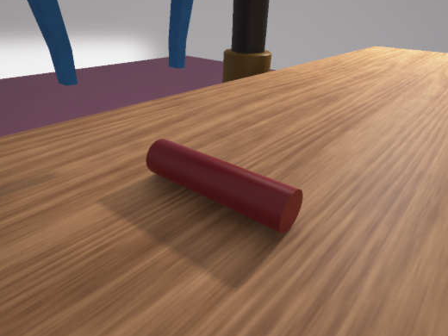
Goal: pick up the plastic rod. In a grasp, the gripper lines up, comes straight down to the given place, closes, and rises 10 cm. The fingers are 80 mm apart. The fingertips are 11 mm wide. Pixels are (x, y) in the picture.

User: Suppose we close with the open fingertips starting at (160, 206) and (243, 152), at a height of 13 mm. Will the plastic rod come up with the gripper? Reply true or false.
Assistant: true
